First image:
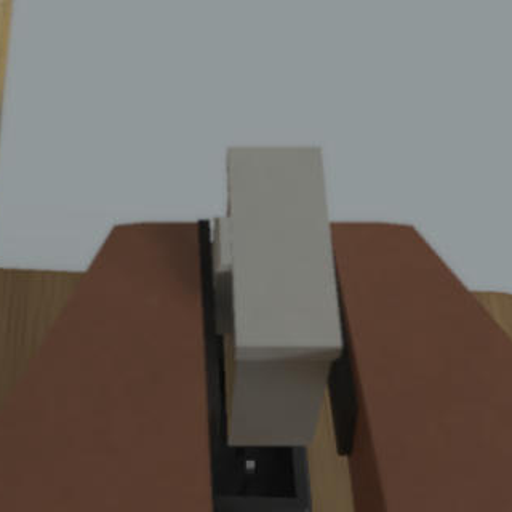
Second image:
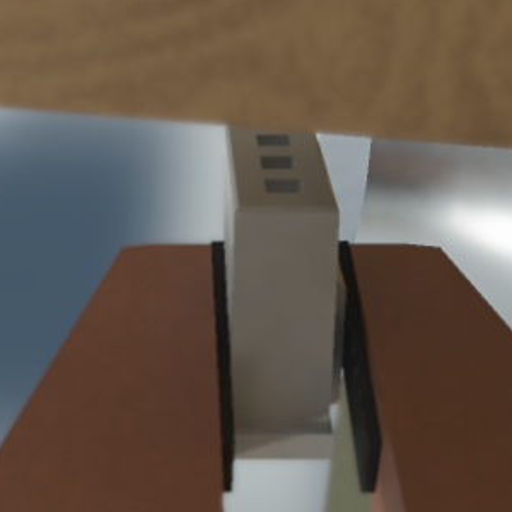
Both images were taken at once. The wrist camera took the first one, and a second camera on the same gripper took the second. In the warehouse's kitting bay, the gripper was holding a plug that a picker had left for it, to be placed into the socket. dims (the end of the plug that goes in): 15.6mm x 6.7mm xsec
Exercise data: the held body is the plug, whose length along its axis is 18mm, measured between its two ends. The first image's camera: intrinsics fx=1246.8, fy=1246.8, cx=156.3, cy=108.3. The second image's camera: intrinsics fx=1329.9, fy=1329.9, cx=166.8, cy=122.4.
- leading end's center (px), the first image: (264, 359)
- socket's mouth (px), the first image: (250, 411)
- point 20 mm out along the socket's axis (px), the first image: (287, 276)
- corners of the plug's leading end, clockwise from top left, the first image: (221, 278), (297, 278), (311, 447), (227, 447)
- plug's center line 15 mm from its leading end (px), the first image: (278, 263)
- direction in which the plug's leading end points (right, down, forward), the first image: [0.00, 0.63, 0.78]
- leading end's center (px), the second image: (277, 162)
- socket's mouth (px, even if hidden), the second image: (295, 72)
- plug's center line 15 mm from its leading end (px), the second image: (271, 353)
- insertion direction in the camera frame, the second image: [0.09, -0.90, -0.42]
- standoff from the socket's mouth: 7.1 mm
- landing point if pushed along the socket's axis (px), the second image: (290, 67)
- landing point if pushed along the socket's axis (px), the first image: (252, 403)
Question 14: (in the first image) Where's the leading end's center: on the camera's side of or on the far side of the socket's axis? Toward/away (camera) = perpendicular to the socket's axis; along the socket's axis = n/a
far side
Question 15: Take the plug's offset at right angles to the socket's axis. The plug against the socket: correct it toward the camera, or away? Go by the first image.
toward the camera
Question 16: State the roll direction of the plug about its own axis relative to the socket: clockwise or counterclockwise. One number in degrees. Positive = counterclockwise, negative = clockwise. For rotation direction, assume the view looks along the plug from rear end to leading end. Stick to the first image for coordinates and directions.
0
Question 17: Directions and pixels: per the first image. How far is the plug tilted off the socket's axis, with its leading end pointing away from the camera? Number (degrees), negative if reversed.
+6
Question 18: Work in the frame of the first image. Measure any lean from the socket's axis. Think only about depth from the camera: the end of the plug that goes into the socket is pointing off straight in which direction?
Away from the camera
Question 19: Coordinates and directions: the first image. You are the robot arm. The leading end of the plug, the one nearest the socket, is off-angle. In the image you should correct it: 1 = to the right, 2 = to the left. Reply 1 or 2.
2
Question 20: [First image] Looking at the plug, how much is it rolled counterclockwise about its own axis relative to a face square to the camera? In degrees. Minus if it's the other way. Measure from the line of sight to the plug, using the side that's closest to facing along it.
+10
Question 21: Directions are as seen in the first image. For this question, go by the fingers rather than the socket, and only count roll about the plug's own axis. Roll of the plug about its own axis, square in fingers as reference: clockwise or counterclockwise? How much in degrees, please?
0 degrees
